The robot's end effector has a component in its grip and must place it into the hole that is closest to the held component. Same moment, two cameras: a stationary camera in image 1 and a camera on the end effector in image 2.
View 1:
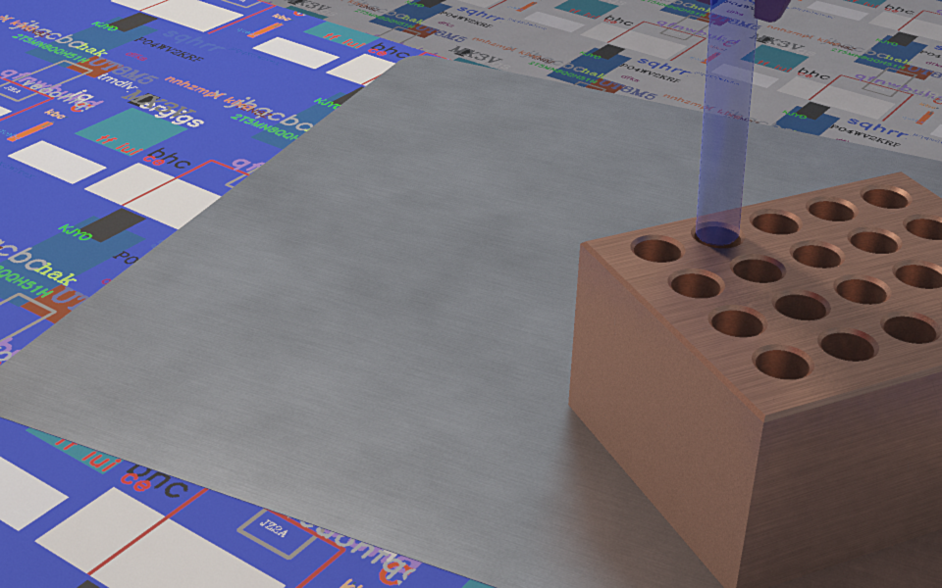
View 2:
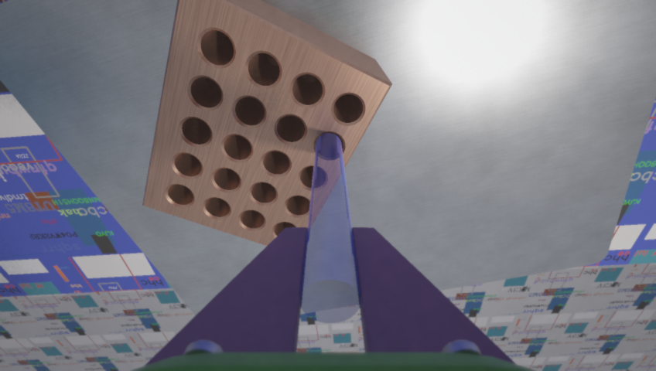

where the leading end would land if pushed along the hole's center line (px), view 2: [328, 144]
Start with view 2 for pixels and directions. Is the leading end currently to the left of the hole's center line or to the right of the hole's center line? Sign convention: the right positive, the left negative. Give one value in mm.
0
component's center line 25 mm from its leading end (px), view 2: [328, 161]
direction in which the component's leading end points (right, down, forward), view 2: [0.00, -0.45, 0.89]
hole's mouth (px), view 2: [329, 146]
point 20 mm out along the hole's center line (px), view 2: [329, 162]
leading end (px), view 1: [717, 234]
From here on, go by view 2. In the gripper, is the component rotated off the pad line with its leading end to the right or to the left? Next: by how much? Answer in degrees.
0°
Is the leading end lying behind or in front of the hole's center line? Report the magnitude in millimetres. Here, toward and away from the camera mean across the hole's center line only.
1 mm in front
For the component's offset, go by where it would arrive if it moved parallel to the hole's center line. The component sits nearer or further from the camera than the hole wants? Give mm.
Nearer, 1 mm.
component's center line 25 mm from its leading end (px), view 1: [722, 171]
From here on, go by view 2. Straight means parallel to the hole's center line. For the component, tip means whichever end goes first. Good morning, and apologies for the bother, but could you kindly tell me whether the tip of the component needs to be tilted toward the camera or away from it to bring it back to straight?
Toward
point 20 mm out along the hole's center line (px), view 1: [724, 182]
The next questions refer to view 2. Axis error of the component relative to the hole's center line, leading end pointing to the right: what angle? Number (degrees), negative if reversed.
0
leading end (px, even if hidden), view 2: [328, 144]
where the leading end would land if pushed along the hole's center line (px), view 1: [717, 236]
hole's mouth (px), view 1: [717, 234]
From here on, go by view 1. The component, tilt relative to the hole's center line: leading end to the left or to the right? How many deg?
3° right
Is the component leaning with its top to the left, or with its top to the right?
Top to the left
